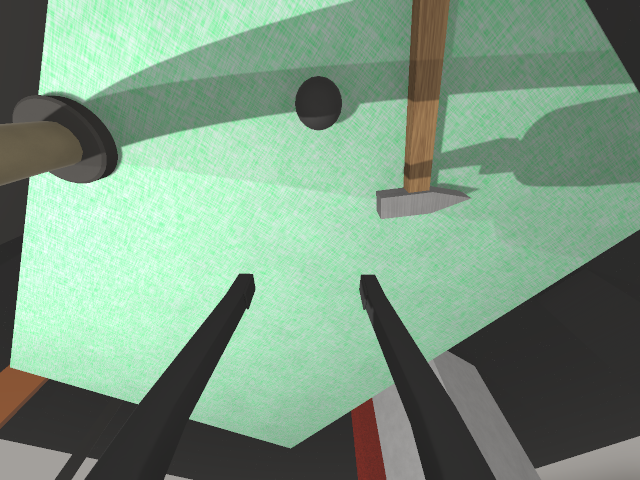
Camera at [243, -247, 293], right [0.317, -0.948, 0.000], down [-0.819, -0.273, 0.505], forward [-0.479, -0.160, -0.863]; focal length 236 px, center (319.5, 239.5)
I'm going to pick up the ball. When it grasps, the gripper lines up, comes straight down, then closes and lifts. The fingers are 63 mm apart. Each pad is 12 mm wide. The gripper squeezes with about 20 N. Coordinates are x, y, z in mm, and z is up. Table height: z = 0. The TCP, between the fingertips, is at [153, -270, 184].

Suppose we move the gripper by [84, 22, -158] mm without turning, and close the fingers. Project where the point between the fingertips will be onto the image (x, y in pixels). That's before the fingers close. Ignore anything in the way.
[318, 108]

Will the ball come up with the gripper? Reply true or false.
true

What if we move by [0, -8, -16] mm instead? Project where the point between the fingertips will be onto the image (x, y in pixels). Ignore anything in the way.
[319, 269]

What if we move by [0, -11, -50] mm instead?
[323, 243]

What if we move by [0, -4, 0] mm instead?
[314, 283]

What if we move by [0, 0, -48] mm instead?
[310, 241]

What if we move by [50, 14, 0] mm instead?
[309, 200]

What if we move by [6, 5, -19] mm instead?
[303, 254]

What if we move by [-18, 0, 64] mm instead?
[286, 420]

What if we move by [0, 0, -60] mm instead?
[310, 233]
